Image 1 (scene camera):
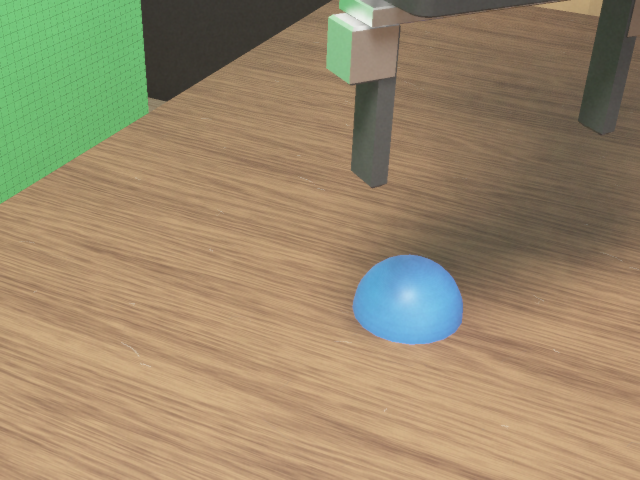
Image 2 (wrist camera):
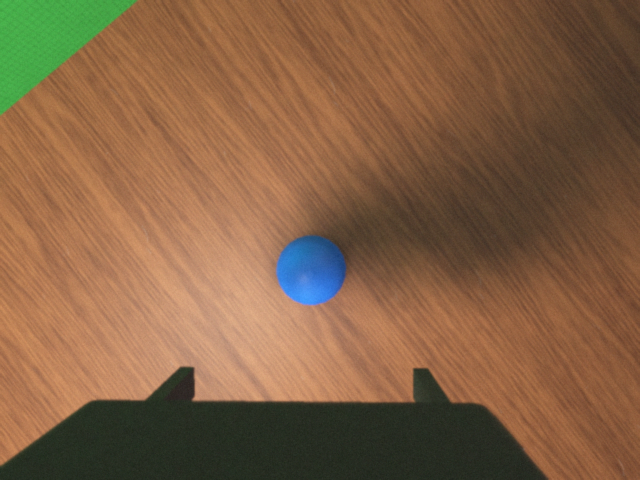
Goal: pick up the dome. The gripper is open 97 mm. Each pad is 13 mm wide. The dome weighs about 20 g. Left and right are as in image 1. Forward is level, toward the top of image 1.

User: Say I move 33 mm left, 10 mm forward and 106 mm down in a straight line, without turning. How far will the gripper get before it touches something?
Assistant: About 101 mm
